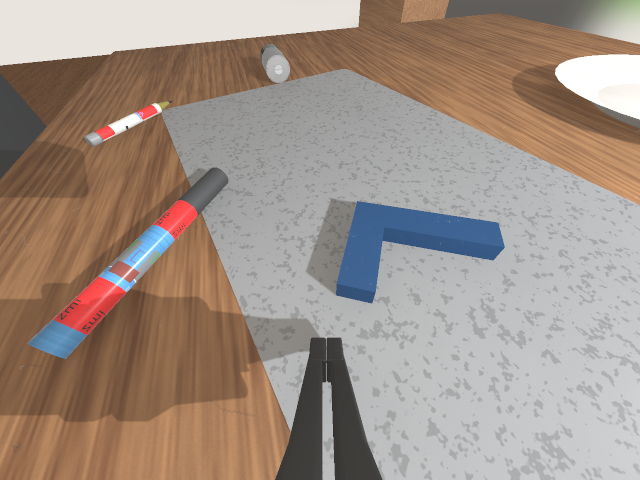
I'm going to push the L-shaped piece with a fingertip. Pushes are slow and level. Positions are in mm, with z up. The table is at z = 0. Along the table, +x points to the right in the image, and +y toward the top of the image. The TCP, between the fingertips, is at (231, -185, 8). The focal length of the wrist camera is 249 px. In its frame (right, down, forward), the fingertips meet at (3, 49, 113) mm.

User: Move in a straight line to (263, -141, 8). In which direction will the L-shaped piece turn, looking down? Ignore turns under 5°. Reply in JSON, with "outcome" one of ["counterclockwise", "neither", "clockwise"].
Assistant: {"outcome": "neither"}

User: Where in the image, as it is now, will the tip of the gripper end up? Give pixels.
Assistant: (381, 265)

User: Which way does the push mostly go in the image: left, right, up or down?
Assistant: up

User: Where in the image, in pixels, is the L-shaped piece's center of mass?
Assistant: (402, 238)

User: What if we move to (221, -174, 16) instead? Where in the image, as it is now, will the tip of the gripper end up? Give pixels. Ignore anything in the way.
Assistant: (303, 315)

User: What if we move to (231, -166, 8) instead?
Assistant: (325, 308)
